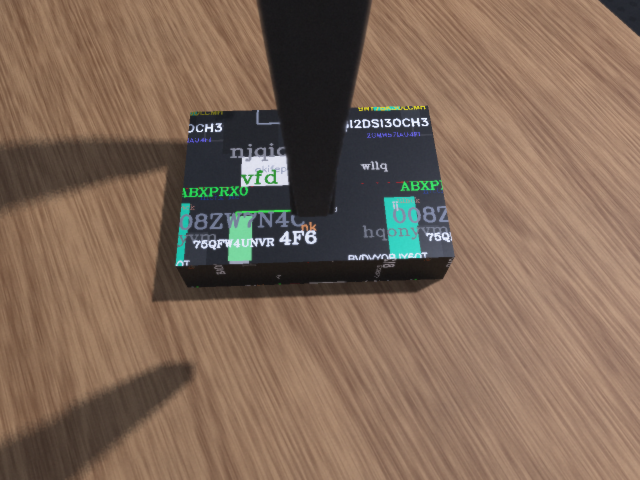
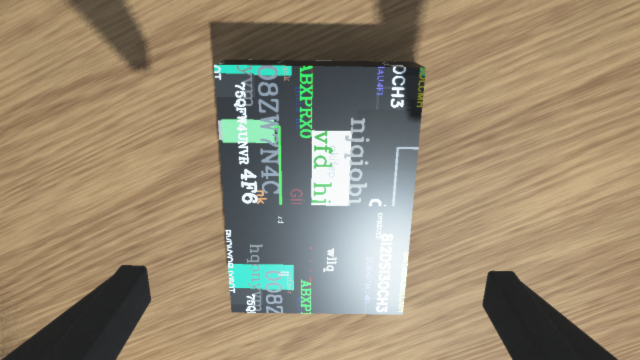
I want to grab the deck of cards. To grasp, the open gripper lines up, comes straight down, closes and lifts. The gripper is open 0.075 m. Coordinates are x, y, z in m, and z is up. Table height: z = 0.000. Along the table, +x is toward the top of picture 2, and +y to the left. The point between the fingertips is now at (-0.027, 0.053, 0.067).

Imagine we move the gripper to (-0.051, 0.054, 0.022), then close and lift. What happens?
The fingers miss it, and close on air.
